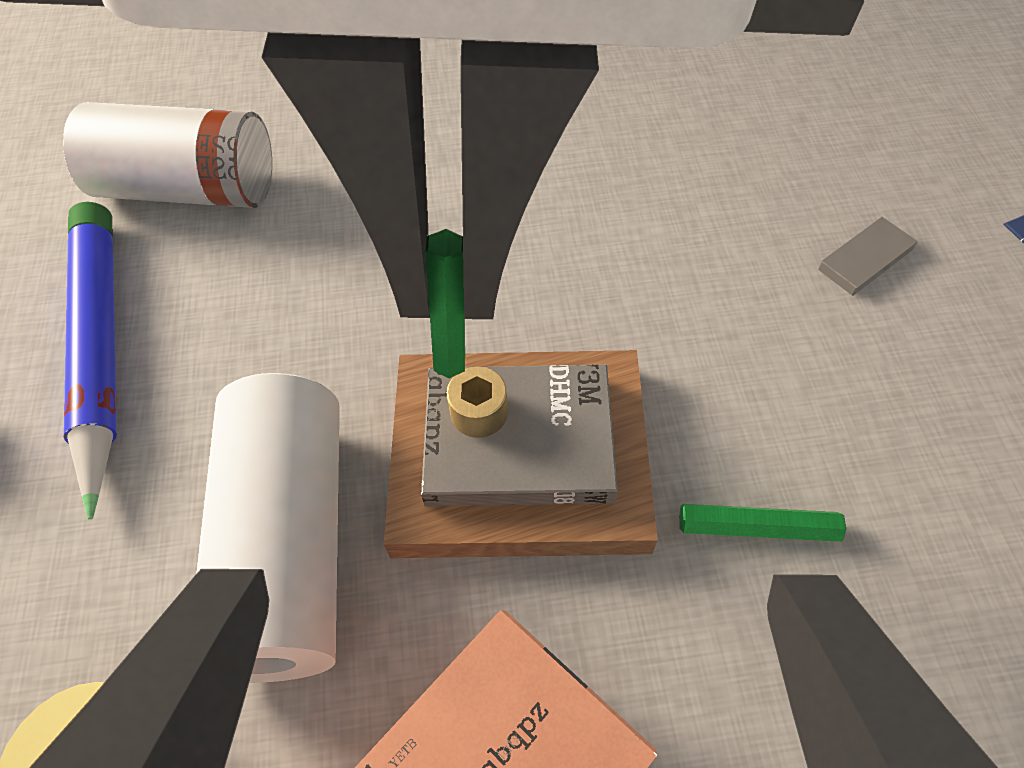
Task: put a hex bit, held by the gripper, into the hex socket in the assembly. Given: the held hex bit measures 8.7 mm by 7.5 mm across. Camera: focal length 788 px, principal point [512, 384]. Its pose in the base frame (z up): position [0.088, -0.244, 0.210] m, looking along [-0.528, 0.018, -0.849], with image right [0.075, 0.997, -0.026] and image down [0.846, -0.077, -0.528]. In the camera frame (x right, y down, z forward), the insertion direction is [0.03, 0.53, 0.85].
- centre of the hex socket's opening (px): [476, 390]
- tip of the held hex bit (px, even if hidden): [449, 364]
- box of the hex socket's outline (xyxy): [461, 376, 491, 405]
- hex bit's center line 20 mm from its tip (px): [447, 315]
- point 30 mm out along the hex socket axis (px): [468, 324]
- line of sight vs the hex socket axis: 32°
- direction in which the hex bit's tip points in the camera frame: [-0.05, 0.53, 0.85]
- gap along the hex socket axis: 19 mm
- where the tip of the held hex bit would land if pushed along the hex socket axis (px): [456, 404]
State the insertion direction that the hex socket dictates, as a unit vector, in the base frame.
[0.00, 0.00, -1.00]
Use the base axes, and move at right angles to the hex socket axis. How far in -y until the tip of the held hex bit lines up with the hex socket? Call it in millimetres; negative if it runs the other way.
-6
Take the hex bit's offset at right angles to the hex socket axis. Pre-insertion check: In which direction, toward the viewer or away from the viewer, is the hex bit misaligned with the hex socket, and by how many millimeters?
Toward the viewer, 3 mm
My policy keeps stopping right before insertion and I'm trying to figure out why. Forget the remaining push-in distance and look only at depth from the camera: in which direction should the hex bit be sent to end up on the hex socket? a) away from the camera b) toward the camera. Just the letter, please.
a
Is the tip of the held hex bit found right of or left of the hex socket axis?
left
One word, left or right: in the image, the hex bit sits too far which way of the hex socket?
left
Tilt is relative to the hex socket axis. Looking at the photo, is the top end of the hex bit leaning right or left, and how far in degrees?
Right, 4°
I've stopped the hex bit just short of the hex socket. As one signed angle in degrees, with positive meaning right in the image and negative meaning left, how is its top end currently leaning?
4°
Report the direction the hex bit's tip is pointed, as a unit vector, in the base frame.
[0.00, -0.07, -1.00]
